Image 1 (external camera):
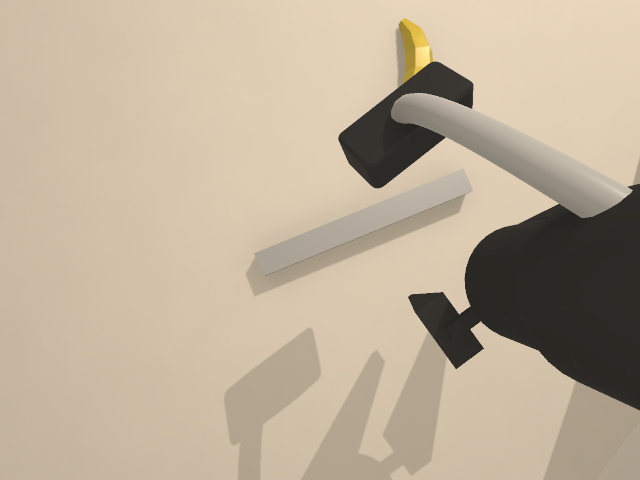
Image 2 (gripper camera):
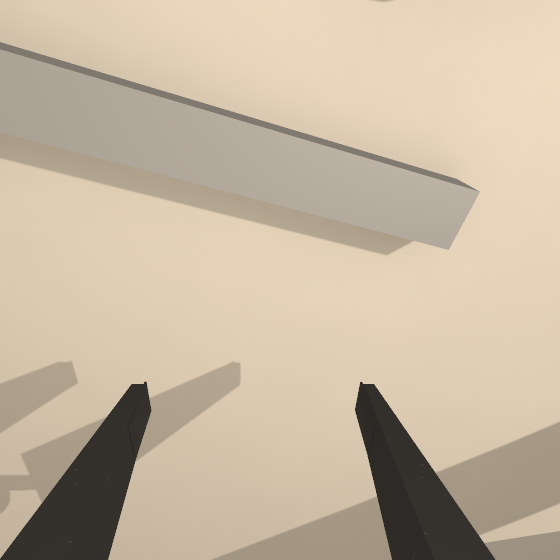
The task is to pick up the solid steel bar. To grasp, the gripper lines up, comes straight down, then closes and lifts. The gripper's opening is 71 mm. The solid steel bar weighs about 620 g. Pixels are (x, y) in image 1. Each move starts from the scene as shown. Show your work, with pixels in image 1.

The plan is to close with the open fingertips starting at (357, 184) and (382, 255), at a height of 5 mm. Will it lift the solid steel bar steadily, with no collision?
Way in: clear.
The fingers overlap it by 13 mm from their tips.
Width at the pads: 22 mm
Once gripped, the pads press on it head-on.
Weight: about 620 g
Center of mass: (363, 222), 7 mm horizontally from the middle of where it's gripped
The pads can hold that.
Answer: Yes.

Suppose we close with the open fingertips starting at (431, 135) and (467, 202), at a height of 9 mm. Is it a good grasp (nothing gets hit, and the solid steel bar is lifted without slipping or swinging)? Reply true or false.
Way in: clear.
The fingers overlap it by 8 mm from their tips.
Width at the pads: 21 mm
Once gripped, the pads press on it head-on.
Weight: about 620 g
Center of mass: (363, 222), 96 mm horizontally from the middle of where it's gripped
That's more twist than the pads can resist.
Answer: false

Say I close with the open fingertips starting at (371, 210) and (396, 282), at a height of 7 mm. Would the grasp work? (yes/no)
Way in: a finger hits the solid steel bar at (379, 206).
Answer: no

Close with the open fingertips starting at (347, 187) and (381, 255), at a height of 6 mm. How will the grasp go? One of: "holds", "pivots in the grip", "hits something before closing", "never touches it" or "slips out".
Way in: clear.
The fingers overlap it by 11 mm from their tips.
Width at the pads: 22 mm
Once gripped, the pads press on it head-on.
Weight: about 620 g
Center of mass: (363, 222), 2 mm horizontally from the middle of where it's gripped
The pads can hold that.
Answer: holds

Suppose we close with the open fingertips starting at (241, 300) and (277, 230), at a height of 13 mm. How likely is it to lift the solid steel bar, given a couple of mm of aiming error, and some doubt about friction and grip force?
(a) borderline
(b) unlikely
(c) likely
Way in: clear.
The fingers overlap it by 5 mm from their tips.
They meet a corner or a slope.
That's too steep for friction to hold.
Answer: b
